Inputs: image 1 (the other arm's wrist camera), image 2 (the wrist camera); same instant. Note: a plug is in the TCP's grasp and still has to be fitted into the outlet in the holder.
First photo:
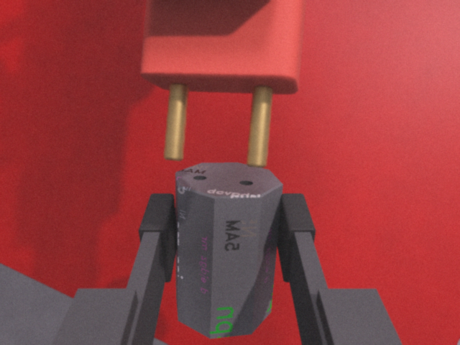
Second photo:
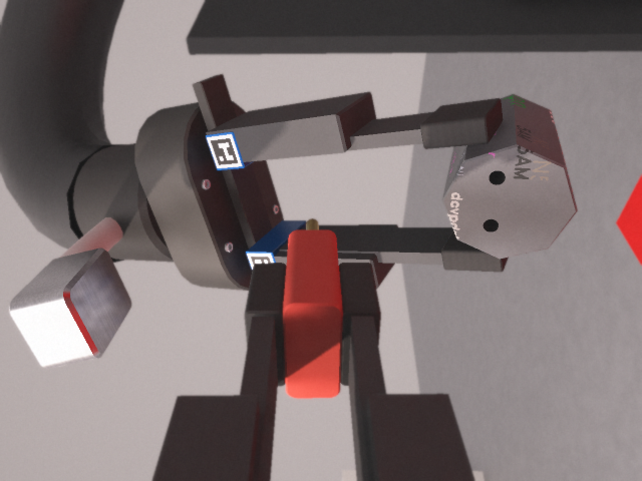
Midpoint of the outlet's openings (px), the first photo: [222, 180]
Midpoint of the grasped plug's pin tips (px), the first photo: [213, 163]
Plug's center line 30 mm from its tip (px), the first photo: [225, 26]
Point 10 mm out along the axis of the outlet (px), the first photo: [223, 156]
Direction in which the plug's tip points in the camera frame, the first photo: [-0.09, 1.00, 0.01]
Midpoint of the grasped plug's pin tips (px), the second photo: [312, 246]
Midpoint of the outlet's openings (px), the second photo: [493, 202]
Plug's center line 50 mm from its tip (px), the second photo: [312, 339]
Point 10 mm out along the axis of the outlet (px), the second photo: [493, 215]
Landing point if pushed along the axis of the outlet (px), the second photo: [331, 213]
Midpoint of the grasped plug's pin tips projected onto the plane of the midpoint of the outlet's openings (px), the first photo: [210, 265]

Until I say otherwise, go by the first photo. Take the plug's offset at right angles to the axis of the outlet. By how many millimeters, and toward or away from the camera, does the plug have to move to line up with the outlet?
61.3 mm away from the camera.

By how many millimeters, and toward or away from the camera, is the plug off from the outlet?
61.3 mm toward the camera.

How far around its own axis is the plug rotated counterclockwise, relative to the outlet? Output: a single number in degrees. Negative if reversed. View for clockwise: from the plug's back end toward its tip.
-3

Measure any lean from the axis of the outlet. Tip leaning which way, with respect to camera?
Toward the camera.

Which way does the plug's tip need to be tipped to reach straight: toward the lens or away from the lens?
Away from the lens, by 18°.

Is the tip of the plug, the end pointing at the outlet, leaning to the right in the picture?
No

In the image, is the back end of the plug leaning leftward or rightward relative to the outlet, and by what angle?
Rightward, 3°

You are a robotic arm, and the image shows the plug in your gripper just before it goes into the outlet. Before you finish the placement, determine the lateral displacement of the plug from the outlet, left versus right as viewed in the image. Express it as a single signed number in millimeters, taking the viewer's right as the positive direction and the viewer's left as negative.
-2.8 mm

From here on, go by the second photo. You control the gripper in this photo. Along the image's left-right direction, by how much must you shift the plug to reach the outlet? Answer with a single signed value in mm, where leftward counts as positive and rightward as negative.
-56.0 mm

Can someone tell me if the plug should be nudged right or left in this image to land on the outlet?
It should be nudged right.
